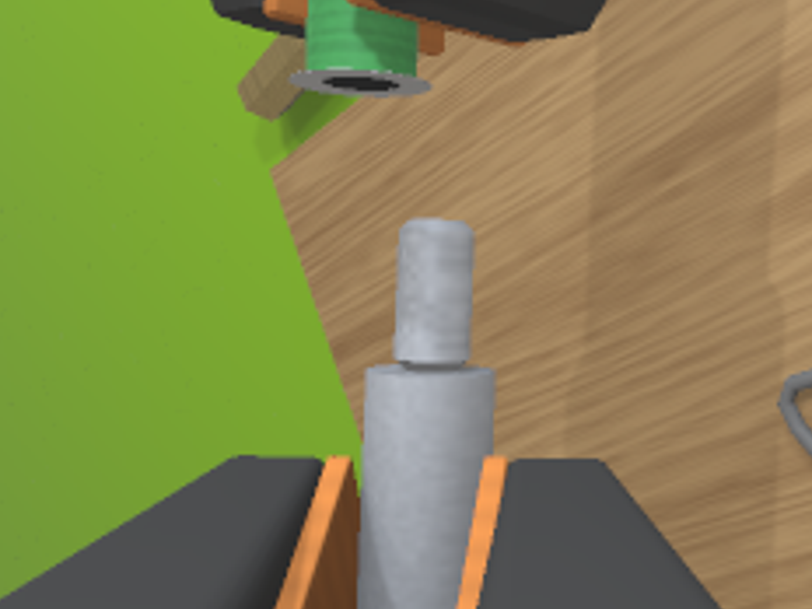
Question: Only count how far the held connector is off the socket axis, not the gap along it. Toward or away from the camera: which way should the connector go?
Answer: Away from the camera

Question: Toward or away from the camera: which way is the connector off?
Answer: Toward the camera

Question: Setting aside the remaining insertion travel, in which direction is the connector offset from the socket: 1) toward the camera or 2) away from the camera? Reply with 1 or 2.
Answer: 1

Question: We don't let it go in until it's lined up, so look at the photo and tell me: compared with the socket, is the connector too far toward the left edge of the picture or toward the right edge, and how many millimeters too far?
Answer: Toward the right edge, 6 mm

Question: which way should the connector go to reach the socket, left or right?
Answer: left

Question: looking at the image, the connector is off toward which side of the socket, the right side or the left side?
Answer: the right side
